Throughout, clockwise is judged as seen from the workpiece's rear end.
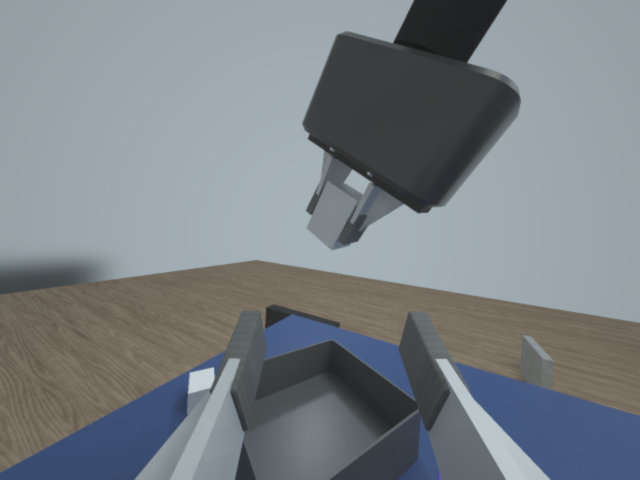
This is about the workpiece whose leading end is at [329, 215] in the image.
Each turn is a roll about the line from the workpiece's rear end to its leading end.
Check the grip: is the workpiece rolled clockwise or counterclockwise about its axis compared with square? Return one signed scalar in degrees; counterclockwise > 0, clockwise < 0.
-3
